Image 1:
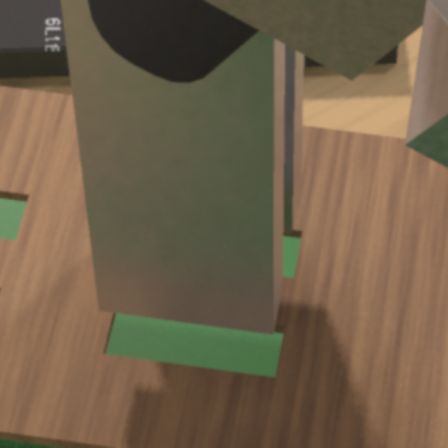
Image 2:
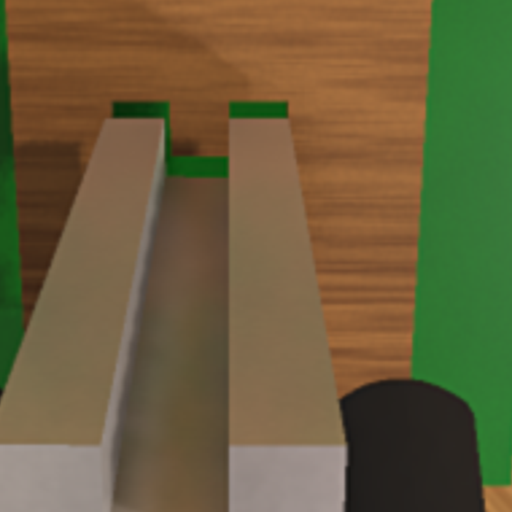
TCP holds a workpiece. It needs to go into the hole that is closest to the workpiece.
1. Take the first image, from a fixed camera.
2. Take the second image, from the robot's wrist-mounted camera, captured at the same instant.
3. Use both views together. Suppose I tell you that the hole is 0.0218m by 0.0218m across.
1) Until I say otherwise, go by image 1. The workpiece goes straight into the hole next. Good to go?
Yes. It's lined up and straight, so guide it straight in.
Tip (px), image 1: x=202, y=248
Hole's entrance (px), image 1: x=205, y=290
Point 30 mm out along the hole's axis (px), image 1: x=198, y=153
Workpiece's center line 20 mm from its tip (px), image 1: x=198, y=154
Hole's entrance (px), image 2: x=199, y=187
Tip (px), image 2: x=197, y=208
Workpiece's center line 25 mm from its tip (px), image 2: x=192, y=272
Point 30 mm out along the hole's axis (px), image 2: x=195, y=257
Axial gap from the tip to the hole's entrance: 10.1 mm
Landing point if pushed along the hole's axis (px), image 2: x=198, y=187
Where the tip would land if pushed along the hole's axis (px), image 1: x=204, y=291
